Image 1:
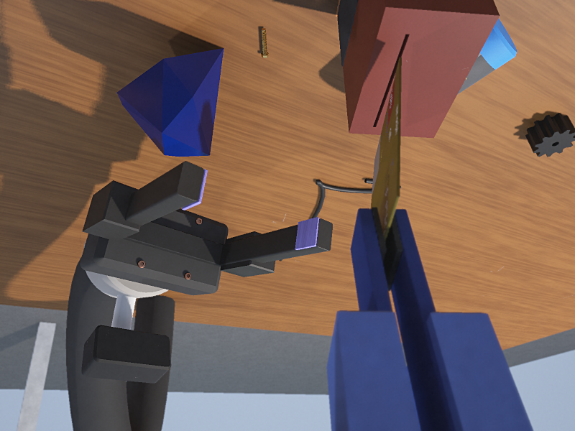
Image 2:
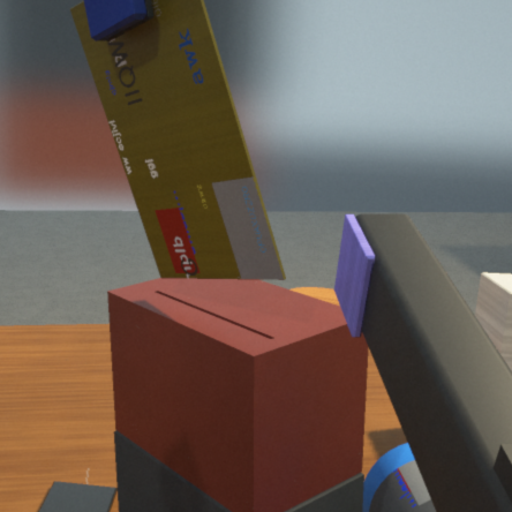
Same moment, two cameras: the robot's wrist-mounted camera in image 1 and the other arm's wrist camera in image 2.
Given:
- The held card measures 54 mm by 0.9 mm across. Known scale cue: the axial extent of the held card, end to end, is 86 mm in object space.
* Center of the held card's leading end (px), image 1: [386, 113]
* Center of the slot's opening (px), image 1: [389, 85]
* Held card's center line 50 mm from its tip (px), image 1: [382, 184]
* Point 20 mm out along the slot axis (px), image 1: [394, 117]
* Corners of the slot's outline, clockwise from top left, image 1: [405, 35], [409, 35], [376, 126], [373, 126]
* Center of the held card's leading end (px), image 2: [217, 278]
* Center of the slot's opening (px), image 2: [208, 312]
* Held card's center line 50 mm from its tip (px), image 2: [163, 111]
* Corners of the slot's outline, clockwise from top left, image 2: [155, 292], [159, 291], [273, 337], [268, 338]
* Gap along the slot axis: 12.2 mm
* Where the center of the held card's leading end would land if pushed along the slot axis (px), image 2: [217, 318]
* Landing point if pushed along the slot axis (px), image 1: [383, 94]
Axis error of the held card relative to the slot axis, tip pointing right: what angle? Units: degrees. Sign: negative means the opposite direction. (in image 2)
16.3
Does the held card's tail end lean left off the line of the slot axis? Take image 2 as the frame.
Yes
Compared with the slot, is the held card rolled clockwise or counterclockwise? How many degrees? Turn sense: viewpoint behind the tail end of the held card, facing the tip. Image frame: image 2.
Counterclockwise, 3.0°
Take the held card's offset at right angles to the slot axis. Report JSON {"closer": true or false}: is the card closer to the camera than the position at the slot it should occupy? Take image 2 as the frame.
{"closer": true}
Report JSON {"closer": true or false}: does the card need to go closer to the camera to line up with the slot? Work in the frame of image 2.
{"closer": false}
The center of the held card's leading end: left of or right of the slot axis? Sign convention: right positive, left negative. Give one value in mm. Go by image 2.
2.7
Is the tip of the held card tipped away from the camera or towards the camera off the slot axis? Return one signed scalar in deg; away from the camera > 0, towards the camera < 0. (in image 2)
-1.8
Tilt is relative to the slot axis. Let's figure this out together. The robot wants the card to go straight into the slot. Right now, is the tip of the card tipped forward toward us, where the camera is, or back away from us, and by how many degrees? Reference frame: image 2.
Forward toward us, 1.8 degrees.
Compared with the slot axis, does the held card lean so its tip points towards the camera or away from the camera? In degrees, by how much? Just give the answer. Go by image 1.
Away, 15.3°
